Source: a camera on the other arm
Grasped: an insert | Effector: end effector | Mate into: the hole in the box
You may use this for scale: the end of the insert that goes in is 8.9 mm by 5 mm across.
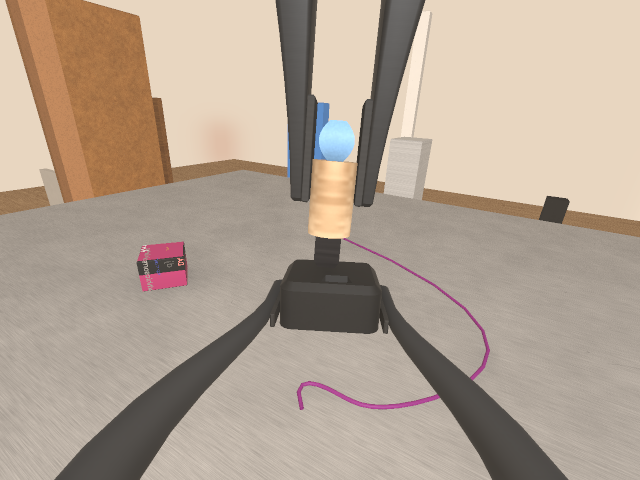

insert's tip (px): (326, 265)
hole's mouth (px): (336, 278)
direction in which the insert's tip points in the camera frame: [-0.08, 0.96, 0.28]
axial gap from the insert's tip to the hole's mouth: 1.7 mm
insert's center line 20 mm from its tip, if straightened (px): (328, 211)
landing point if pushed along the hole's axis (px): (325, 270)
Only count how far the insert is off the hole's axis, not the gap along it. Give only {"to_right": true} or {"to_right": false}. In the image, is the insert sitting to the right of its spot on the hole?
{"to_right": false}
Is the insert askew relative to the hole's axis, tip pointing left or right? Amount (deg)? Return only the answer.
2 degrees left
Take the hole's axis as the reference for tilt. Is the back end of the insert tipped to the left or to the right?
right
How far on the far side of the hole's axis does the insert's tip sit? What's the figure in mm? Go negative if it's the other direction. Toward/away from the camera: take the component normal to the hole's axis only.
8.1
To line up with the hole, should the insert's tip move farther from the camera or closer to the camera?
closer
